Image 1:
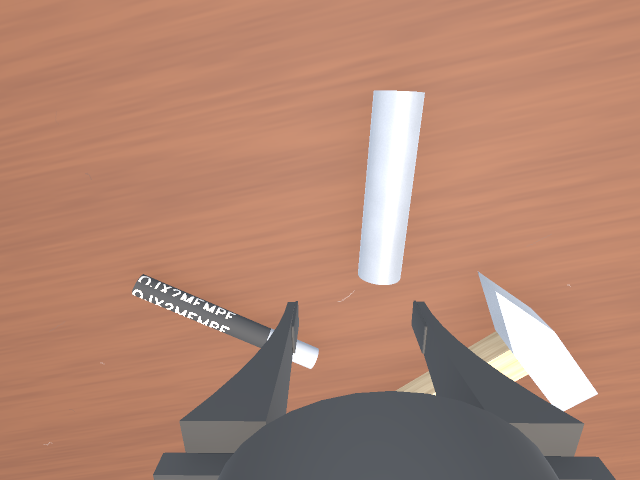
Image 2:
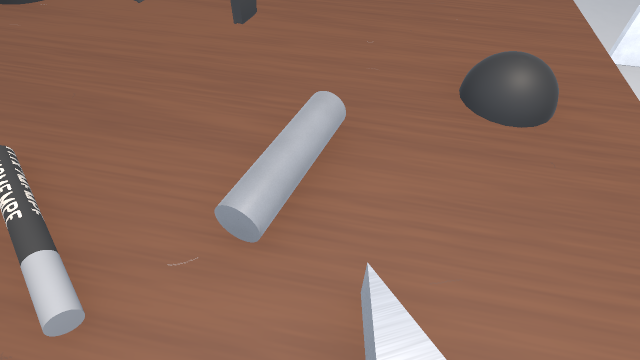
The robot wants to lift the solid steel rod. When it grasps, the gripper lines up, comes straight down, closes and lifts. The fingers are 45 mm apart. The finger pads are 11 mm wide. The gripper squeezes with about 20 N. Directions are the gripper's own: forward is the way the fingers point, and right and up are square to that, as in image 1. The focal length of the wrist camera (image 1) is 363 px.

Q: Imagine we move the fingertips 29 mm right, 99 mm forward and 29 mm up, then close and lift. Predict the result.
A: It's held firmly, and lifts cleanly.

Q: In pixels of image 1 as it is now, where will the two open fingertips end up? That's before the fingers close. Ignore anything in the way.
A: [354, 187] and [427, 186]
